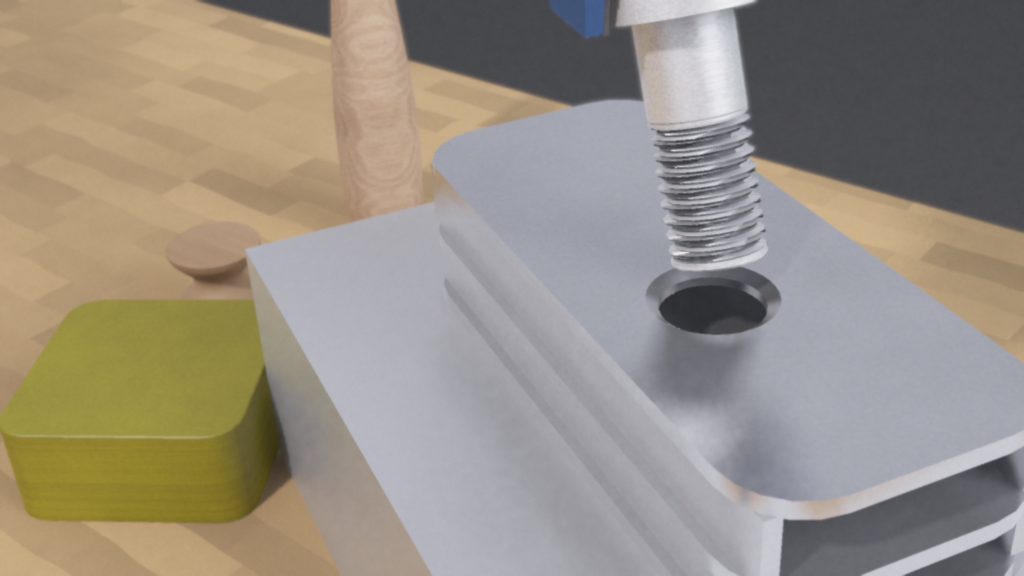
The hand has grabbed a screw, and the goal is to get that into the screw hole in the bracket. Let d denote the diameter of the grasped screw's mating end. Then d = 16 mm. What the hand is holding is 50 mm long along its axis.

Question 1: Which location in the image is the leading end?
(719, 258)

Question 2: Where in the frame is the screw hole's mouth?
(712, 297)

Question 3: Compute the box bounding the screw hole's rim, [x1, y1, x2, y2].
[658, 269, 768, 327]

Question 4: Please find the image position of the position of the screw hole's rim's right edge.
(768, 299)

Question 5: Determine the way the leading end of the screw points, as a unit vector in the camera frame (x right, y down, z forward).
[0.19, 0.95, 0.25]

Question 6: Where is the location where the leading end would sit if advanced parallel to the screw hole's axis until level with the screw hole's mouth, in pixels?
(718, 278)

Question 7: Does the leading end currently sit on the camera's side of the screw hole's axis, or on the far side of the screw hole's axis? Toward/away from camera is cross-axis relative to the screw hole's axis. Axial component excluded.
far side

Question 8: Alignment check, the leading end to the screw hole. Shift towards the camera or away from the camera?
towards

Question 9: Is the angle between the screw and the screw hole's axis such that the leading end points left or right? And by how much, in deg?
right, 10.4°

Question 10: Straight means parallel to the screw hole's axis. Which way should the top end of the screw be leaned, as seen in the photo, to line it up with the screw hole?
Right

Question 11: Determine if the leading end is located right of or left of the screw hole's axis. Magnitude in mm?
right, 0.8 mm

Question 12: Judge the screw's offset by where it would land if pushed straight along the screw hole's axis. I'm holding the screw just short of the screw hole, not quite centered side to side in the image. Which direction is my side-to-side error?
Rightward.

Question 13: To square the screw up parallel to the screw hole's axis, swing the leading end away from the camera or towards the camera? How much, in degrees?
away, 15.4°

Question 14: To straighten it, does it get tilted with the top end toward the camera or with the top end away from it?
Top toward
